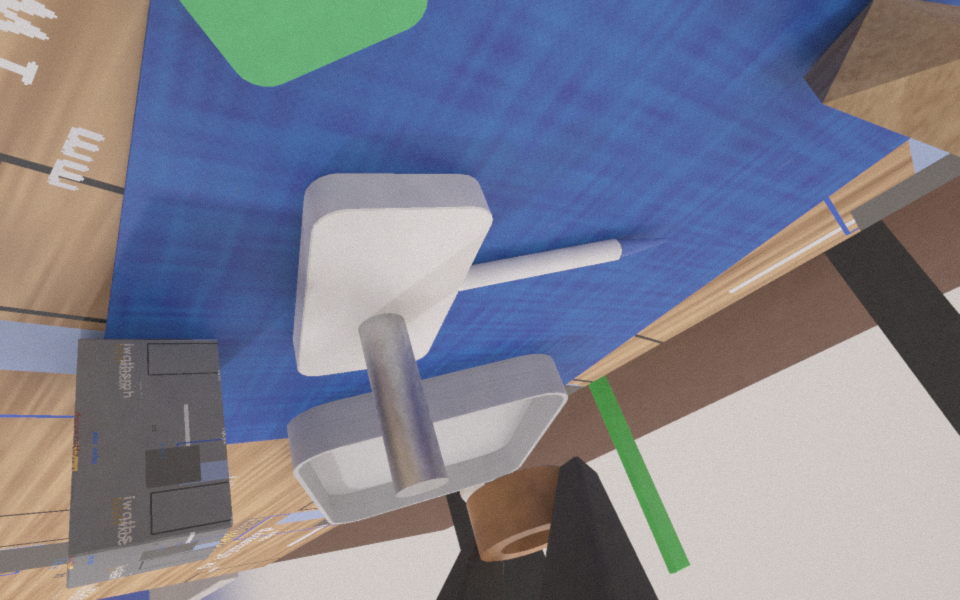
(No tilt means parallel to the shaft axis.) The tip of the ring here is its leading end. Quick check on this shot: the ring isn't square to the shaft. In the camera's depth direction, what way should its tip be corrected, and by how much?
Toward the camera, 7°

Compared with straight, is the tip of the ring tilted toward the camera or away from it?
The tip is tilted 7° away from the camera.

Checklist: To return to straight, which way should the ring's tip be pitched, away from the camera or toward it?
The tip should be pitched 7° toward the camera.

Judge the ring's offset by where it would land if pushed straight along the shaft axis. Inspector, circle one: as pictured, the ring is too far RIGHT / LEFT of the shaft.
Right

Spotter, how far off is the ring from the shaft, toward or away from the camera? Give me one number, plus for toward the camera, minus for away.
+23 mm

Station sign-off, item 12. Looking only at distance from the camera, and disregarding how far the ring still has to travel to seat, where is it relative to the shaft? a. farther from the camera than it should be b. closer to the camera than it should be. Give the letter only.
b
